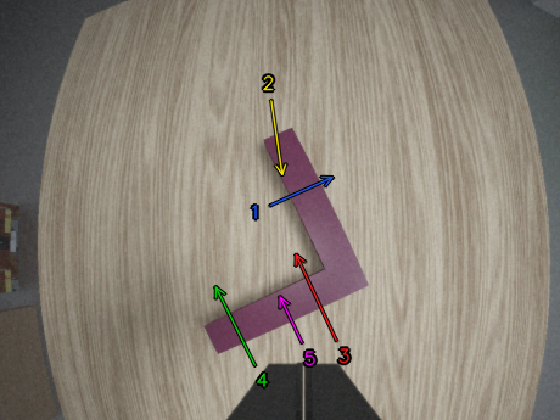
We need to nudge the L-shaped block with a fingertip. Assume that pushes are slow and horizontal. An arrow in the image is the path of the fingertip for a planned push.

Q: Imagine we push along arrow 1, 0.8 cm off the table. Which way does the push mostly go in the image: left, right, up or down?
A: right

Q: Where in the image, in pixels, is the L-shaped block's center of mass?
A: (295, 254)

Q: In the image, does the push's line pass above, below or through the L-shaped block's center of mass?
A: Above it

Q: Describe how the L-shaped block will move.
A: It slides, and turns clockwise by about 25° (seen from above).
